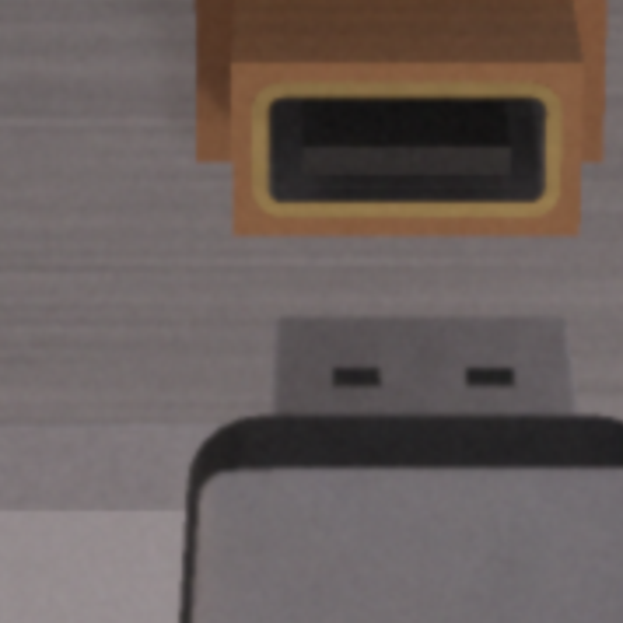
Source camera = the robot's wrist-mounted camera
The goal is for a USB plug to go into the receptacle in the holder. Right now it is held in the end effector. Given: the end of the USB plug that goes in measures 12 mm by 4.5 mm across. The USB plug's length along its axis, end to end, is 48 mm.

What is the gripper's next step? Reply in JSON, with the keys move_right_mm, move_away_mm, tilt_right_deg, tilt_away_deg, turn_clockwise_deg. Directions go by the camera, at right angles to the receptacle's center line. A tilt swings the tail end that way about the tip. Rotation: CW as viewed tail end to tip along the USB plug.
{"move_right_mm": 0.0, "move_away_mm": 0.0, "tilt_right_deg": 0, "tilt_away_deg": 0, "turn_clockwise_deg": 0}
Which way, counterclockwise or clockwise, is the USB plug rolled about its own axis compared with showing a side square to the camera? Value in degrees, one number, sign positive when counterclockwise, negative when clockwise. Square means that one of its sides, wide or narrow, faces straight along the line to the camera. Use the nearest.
-3
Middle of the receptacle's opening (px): (406, 149)
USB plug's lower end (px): (419, 365)
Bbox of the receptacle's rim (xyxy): [267, 96, 547, 202]
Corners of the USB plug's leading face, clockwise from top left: (272, 314), (566, 314), (564, 414), (272, 414)
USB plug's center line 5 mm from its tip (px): (422, 420)
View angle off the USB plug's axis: 26°
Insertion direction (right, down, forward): [0.00, -0.31, 0.95]
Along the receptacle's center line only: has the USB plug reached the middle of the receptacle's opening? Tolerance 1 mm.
No
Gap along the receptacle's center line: 22.2 mm
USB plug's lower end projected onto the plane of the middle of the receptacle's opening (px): (406, 150)
